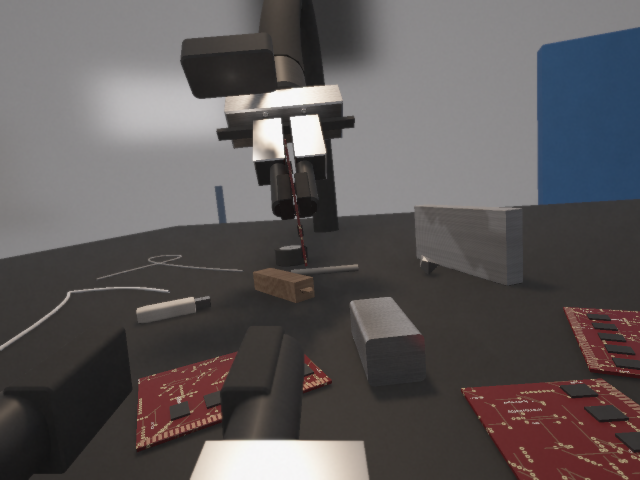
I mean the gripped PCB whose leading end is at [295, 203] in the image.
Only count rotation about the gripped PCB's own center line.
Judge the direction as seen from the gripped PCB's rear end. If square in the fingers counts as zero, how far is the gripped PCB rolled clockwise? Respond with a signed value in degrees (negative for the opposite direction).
+3
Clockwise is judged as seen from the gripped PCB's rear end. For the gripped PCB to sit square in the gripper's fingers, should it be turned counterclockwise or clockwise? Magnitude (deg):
3° counterclockwise
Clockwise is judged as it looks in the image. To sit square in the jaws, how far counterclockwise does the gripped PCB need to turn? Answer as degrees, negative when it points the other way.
-3
